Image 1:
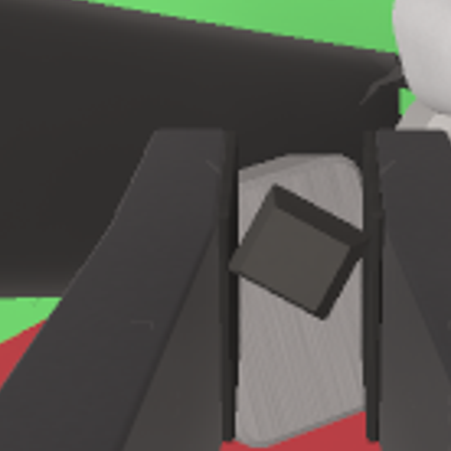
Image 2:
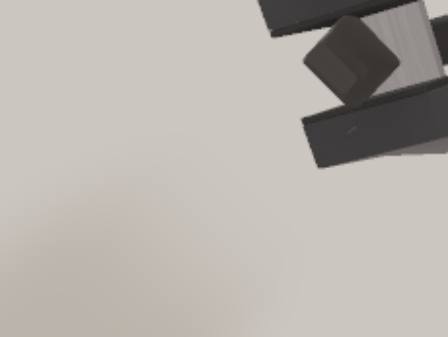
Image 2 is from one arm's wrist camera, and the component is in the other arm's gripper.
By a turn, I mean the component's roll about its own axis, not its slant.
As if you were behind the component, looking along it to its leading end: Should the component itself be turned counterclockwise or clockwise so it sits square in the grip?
counterclockwise

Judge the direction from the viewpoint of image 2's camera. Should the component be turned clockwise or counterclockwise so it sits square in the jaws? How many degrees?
clockwise, 29 degrees

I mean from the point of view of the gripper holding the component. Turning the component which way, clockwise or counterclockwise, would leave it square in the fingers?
counterclockwise

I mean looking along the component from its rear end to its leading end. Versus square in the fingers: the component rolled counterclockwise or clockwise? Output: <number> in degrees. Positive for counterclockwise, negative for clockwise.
-29

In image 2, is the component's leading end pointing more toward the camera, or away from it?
toward
